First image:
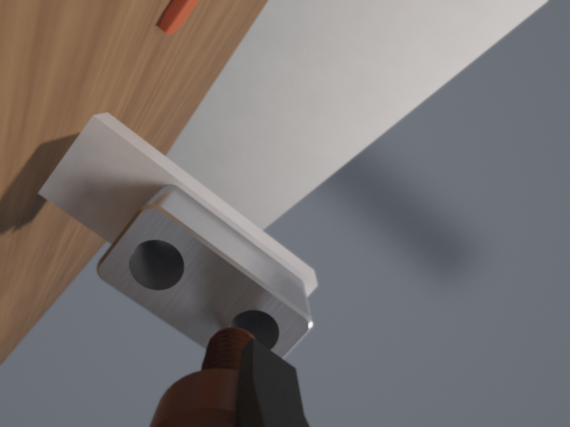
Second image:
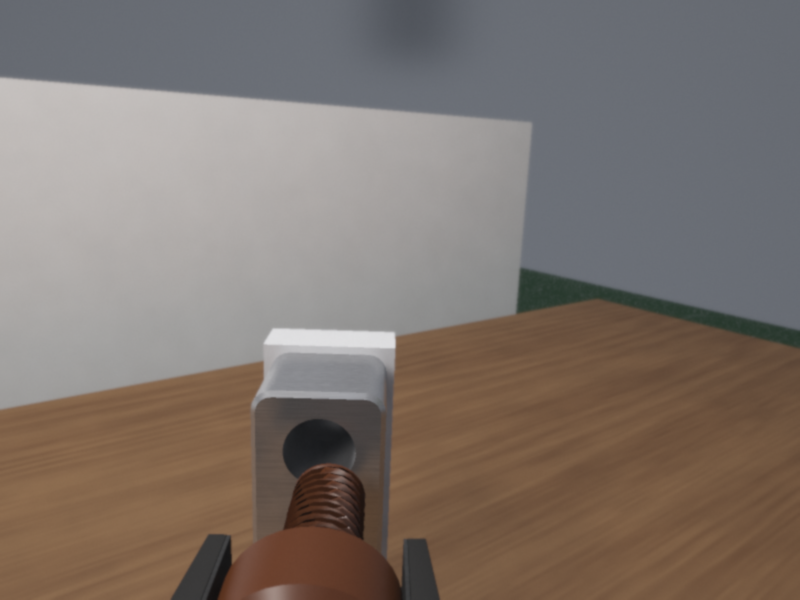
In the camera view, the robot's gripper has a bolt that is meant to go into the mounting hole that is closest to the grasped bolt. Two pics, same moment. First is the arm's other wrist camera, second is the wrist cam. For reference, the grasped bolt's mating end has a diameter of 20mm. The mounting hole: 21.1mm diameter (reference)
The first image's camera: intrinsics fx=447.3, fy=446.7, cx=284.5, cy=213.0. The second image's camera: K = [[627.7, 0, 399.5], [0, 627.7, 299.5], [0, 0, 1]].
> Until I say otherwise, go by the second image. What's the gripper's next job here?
Tilt the bolt's rear end 2° towards the camera, pivoting on its tip. Move the bolt 5 mm left and 5 mm towards the camera. Then guide it straight in.
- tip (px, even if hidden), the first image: (233, 348)
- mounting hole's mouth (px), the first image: (253, 333)
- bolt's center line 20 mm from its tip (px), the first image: (227, 381)
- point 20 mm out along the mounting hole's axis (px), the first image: (252, 362)
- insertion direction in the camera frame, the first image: [-0.04, -0.28, 0.96]
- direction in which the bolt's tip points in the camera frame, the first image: [-0.01, -0.26, 0.97]
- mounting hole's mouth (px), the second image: (319, 452)
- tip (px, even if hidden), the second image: (329, 493)
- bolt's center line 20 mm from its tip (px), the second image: (322, 541)
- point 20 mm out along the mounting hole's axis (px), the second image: (310, 489)
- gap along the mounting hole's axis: 12 mm
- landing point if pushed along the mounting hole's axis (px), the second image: (333, 472)
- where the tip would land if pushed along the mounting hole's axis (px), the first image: (235, 332)
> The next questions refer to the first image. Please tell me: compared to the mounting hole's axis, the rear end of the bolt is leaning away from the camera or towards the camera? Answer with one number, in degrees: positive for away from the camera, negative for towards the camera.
-1
